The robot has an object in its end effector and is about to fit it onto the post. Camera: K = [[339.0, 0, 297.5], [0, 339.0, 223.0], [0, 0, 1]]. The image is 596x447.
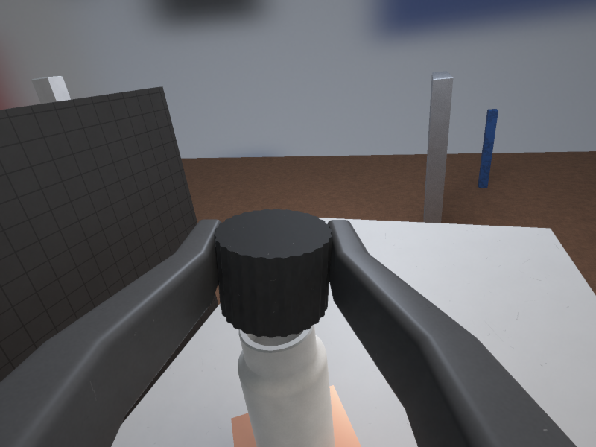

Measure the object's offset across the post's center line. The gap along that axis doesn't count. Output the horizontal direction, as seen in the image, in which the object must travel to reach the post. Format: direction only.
left
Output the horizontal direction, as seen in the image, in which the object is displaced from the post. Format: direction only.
right
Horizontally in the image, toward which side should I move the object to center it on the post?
The left.
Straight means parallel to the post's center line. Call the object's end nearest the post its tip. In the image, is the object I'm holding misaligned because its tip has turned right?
No
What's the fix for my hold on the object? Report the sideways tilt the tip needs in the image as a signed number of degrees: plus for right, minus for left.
7°
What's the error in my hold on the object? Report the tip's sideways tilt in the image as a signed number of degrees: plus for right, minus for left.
-7°
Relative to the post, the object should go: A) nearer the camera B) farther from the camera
B
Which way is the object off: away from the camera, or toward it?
toward
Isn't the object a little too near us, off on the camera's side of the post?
Yes
